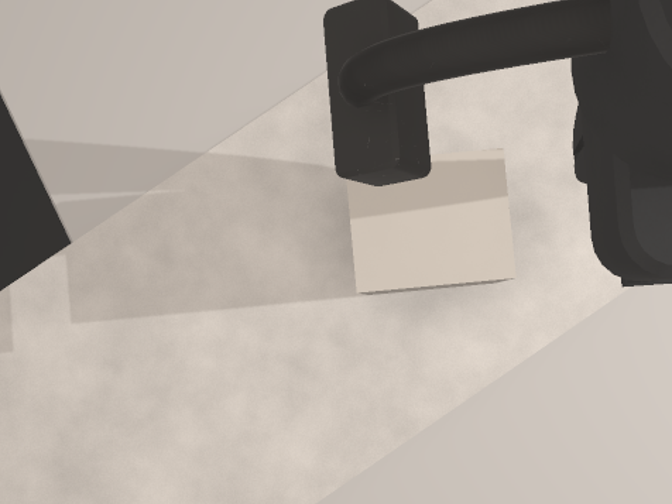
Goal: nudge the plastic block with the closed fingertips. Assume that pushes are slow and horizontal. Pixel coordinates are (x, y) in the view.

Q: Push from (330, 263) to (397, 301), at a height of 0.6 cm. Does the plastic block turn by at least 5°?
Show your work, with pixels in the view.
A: In the view, it goes mostly right.
The center of mass is at (428, 229). Projected to the push's height, it's at (427, 235).
The push's line passes below the center of mass.
Pushing right, below the center of mass, turns it counterclockwise.
Answer: Yes.
